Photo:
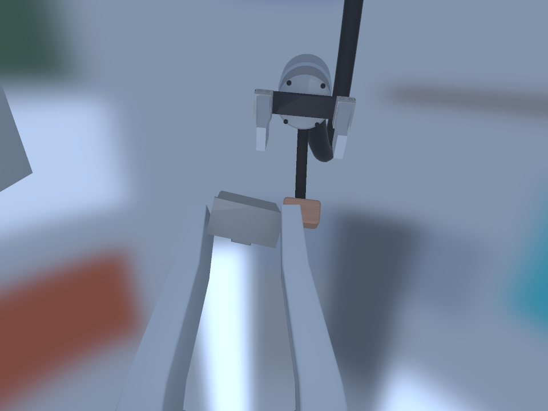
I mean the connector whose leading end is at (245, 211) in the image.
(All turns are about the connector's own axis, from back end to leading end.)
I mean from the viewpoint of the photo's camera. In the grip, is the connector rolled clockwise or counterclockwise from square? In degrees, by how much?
clockwise, 15°
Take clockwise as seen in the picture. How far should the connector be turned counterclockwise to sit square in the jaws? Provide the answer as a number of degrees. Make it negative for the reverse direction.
15
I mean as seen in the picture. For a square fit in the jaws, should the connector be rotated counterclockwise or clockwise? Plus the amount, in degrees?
counterclockwise, 15°
